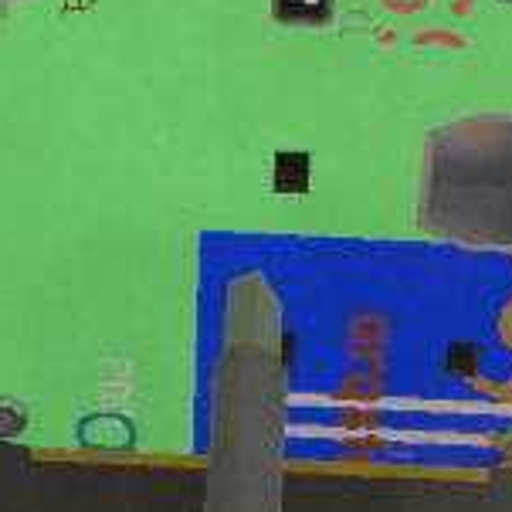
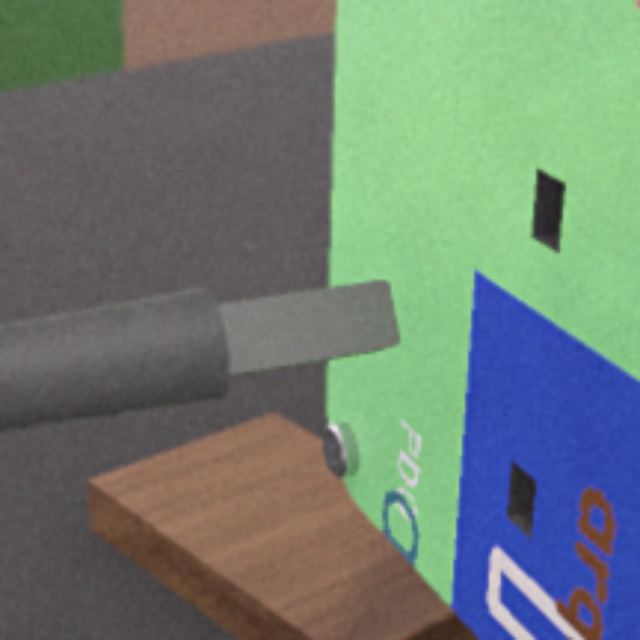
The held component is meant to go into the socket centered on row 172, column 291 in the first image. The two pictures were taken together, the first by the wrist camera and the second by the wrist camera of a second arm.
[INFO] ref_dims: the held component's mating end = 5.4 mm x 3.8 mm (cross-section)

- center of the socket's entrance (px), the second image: [548, 210]
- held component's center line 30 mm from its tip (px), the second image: [22, 375]
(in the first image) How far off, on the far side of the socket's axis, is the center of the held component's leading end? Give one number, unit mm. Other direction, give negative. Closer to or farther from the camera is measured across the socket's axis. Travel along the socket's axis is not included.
8
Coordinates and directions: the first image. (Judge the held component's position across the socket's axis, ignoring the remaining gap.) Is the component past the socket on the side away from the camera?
Yes
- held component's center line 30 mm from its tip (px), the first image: [244, 483]
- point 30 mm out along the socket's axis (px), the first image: [288, 335]
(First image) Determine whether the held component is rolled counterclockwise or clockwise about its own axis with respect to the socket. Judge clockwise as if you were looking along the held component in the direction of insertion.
counterclockwise
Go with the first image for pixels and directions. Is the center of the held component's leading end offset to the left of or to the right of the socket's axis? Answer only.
left
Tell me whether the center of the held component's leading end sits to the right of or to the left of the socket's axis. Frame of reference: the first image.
left
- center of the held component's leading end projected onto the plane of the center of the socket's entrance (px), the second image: [517, 293]
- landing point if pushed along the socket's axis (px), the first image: [258, 230]
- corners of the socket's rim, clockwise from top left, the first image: [274, 149], [311, 151], [308, 194], [272, 192]
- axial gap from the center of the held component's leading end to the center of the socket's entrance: 12 mm
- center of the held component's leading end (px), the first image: [255, 290]
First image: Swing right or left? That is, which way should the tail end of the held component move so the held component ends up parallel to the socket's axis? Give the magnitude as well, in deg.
0°
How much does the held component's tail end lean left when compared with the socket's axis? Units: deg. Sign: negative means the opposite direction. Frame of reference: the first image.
0
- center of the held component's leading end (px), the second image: [386, 314]
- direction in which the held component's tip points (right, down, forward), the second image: [0.95, -0.17, 0.27]
